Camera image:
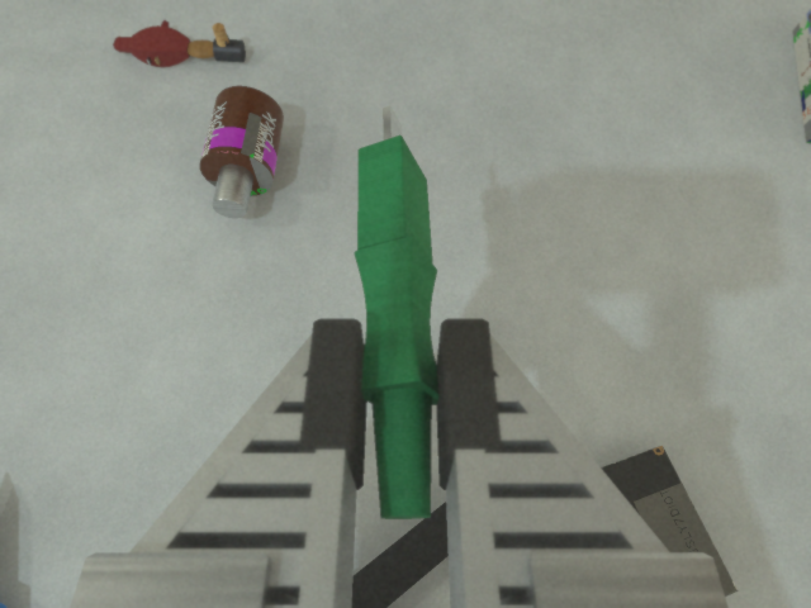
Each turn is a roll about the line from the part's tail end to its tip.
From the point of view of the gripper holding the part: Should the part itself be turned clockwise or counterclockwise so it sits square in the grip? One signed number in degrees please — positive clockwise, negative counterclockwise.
22
